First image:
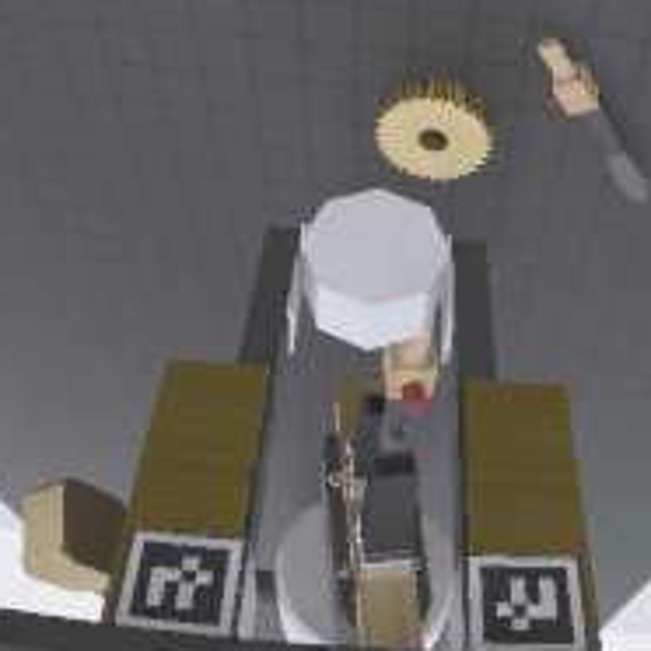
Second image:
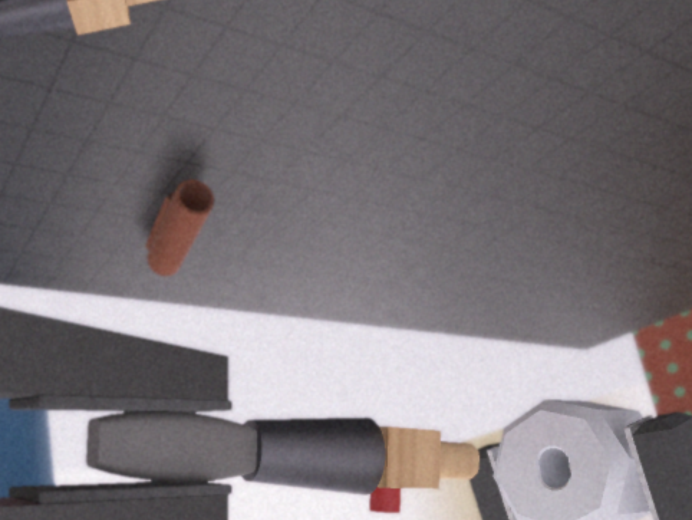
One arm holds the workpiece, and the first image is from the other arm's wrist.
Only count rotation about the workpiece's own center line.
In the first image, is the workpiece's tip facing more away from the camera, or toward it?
Toward
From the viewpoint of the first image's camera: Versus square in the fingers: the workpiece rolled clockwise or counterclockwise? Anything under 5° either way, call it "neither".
neither
